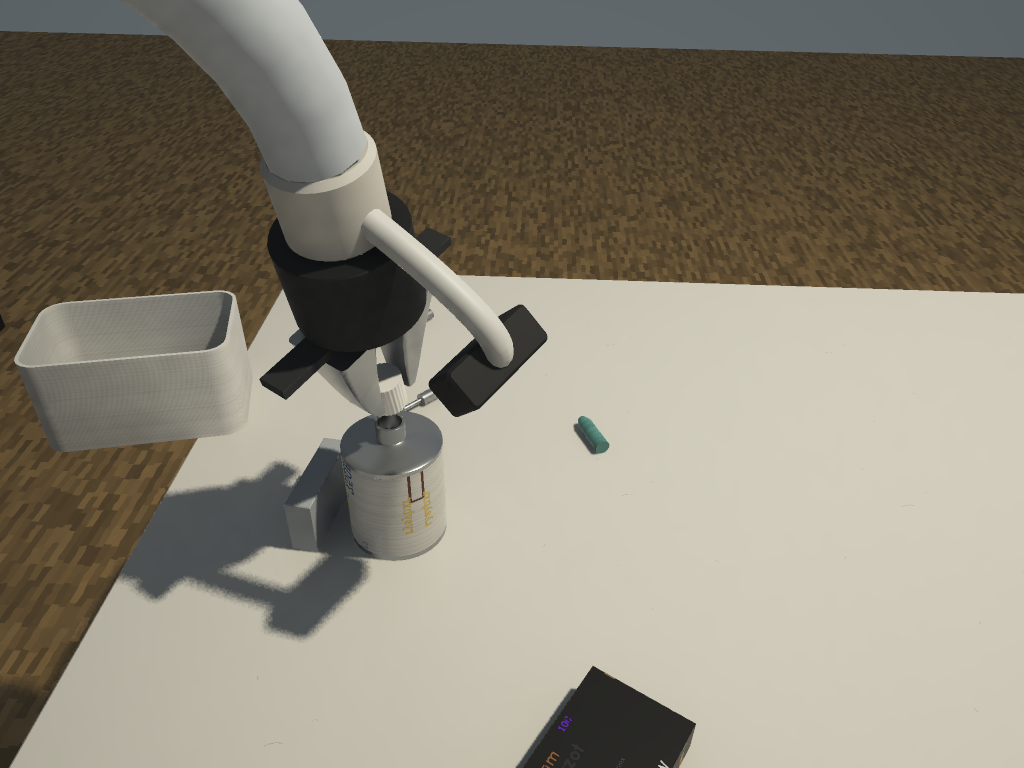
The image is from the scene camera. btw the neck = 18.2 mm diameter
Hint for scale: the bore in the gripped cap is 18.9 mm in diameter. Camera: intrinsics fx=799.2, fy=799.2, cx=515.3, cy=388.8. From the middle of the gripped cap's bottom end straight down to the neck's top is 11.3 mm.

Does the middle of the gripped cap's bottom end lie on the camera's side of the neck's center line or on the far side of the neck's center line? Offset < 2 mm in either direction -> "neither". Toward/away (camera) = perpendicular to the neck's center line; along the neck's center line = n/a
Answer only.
far side

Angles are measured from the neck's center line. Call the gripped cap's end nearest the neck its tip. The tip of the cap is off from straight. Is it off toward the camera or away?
away

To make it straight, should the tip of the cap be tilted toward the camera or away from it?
The tip should be tilted 15° toward the camera.

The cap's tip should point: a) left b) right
a

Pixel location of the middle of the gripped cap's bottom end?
(388, 400)

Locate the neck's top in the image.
(389, 421)

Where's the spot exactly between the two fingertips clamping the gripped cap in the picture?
(388, 394)

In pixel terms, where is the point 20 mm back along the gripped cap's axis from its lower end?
(382, 380)

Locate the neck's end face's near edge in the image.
(390, 430)

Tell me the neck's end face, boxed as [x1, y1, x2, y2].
[374, 412, 404, 430]

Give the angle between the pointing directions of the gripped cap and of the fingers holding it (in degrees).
0°

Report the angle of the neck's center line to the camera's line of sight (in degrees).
52°

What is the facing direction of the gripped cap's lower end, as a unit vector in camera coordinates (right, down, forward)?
[0.05, 0.62, 0.78]

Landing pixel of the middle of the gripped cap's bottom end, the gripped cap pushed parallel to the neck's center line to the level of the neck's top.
(390, 415)

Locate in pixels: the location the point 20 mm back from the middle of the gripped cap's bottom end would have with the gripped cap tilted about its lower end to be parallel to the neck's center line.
(386, 373)
